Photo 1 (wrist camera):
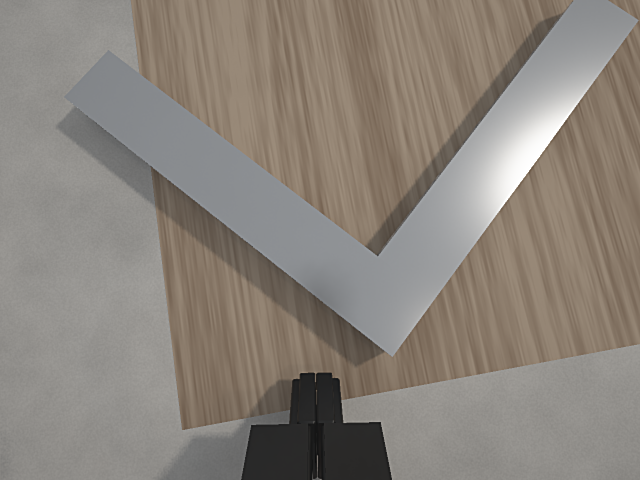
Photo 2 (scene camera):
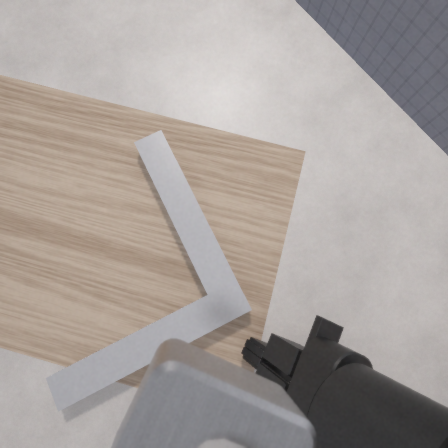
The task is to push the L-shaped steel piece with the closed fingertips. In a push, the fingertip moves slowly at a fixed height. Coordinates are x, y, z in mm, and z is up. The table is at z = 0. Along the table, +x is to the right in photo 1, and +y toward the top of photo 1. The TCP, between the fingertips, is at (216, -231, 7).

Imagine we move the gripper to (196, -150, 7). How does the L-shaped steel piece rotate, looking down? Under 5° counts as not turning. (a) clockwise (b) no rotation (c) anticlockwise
a
